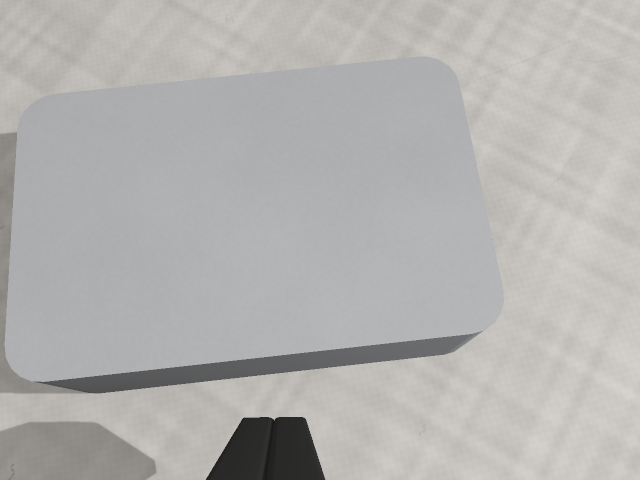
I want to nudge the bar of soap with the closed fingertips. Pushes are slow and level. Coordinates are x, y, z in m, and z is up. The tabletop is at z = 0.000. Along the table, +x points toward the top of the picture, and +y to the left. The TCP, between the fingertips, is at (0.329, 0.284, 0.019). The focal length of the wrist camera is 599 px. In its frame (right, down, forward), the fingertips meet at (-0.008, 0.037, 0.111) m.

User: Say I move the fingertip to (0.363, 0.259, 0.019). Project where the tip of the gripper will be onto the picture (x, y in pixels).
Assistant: (401, 260)

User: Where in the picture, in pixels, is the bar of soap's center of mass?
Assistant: (255, 228)

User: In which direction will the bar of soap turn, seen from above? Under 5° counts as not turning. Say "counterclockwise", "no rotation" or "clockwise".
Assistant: counterclockwise
